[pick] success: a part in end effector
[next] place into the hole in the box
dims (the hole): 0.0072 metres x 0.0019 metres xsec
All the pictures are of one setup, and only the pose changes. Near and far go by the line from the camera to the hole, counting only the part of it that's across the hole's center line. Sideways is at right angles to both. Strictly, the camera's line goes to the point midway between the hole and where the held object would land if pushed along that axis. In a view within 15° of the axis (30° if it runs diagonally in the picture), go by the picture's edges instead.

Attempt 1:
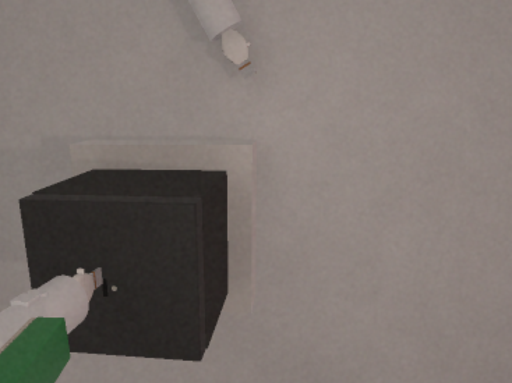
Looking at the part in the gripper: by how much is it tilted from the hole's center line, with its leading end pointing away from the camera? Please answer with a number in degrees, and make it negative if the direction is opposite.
-3
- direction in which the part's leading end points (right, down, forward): [0.23, -0.29, 0.93]
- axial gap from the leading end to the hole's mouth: 1.7 mm

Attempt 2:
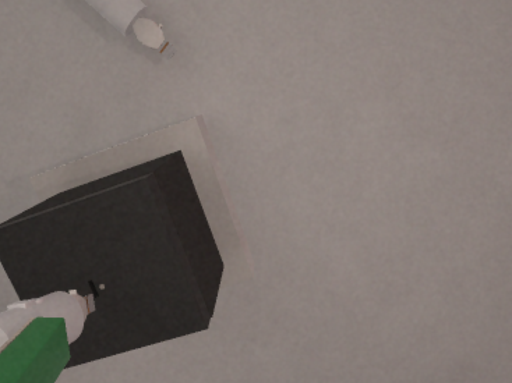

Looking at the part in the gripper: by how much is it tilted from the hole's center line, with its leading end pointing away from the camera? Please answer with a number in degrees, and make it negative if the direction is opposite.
7

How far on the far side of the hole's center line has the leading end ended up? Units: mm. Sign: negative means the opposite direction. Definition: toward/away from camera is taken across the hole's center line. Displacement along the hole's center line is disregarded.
2.0
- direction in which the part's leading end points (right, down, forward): [0.16, -0.09, 0.98]
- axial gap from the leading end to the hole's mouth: 4.3 mm

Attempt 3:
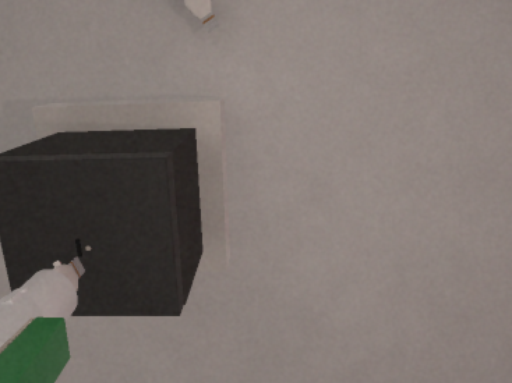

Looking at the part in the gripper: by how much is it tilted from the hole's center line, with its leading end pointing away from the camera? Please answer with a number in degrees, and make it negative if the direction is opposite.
-1

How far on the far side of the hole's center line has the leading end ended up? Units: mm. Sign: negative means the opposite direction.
2.5
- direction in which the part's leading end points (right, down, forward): [0.09, -0.36, 0.93]
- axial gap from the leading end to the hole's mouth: 3.6 mm

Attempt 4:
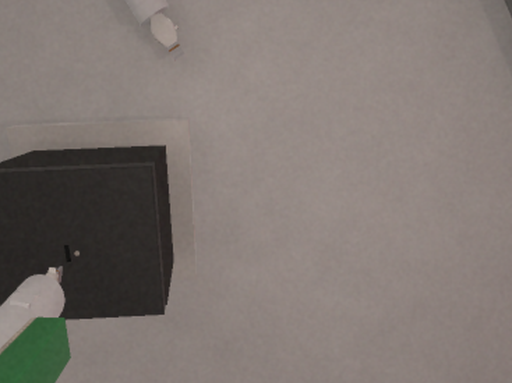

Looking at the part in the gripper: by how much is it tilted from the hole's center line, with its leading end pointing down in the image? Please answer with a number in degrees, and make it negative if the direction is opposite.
0

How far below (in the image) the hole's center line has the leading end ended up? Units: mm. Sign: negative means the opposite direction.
3.5
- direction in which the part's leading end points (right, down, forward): [-0.05, -0.30, 0.95]
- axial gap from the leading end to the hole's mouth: 13.0 mm
